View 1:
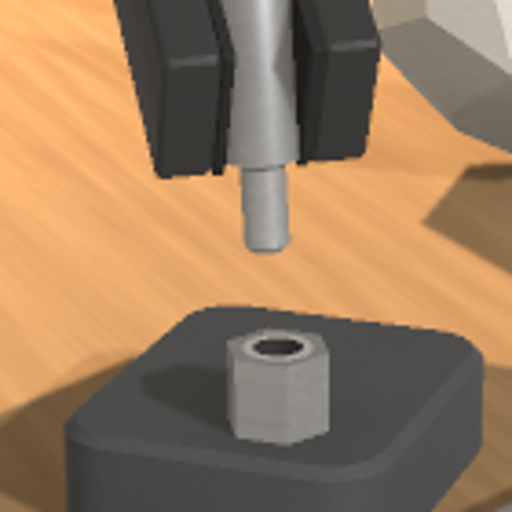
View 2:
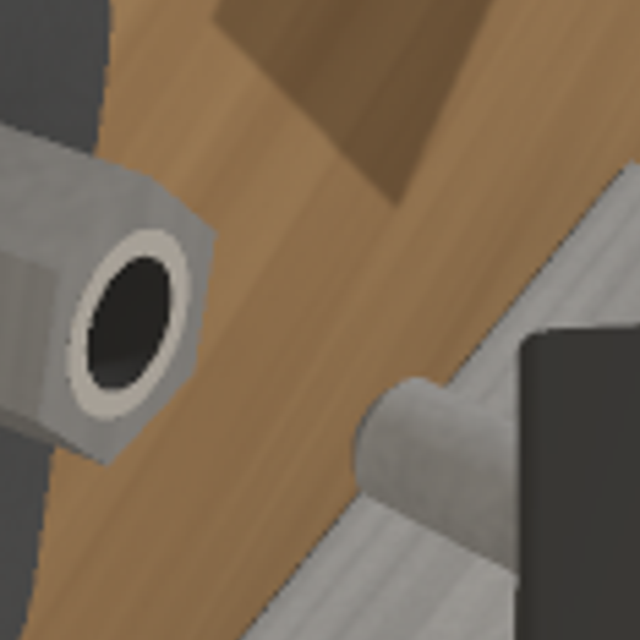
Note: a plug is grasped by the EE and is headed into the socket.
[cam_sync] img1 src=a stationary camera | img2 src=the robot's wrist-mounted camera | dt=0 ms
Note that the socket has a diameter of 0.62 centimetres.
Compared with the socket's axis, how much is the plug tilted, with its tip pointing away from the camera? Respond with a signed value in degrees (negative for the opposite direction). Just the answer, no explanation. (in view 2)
2
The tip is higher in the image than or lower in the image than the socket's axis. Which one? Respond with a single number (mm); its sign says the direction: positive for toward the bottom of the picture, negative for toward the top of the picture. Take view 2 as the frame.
0.5
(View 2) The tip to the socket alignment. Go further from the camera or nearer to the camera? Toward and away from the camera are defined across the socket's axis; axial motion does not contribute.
nearer
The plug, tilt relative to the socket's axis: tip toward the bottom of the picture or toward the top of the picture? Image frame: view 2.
up
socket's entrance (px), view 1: [277, 347]
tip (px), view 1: [267, 250]
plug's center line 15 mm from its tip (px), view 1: [260, 126]
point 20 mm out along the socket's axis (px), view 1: [276, 189]
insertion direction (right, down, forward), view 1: [0.02, 0.93, 0.38]
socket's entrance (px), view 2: [129, 324]
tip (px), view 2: [380, 429]
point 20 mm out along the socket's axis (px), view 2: [524, 470]
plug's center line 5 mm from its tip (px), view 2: [475, 478]
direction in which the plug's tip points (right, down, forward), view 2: [-0.80, -0.42, 0.42]
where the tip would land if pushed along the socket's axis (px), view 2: [137, 339]
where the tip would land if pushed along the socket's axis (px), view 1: [268, 348]
